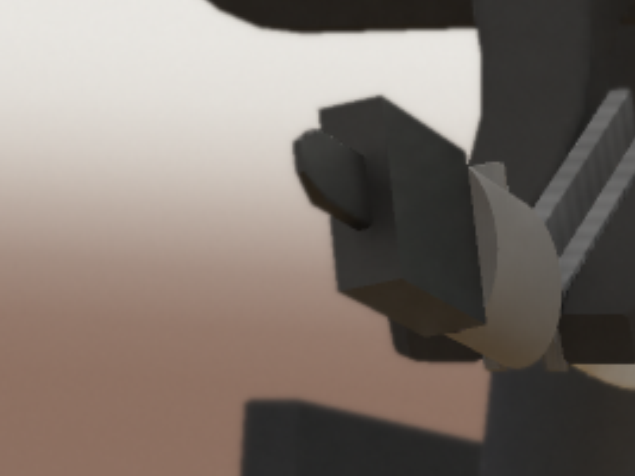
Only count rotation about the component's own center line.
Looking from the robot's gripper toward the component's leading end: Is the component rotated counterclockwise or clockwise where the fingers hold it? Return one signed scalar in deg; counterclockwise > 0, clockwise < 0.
-11.2
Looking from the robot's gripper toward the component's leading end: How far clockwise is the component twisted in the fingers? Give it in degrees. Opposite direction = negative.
+11.2
